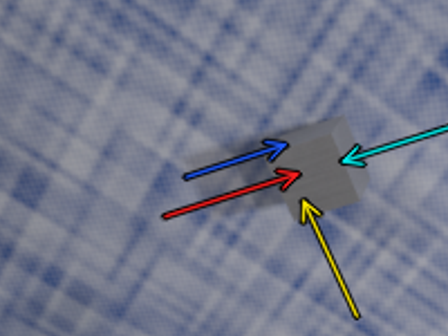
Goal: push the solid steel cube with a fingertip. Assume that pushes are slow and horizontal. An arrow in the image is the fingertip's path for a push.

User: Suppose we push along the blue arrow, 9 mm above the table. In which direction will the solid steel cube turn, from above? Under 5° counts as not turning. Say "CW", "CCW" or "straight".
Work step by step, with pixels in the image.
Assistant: The push goes from (186, 177) to (284, 144).
In the image, it goes mostly right.
The center of mass is at (319, 167).
The push's line passes above the center of mass.
Pushing right, above the center of mass, turns it clockwise.
Answer: CW
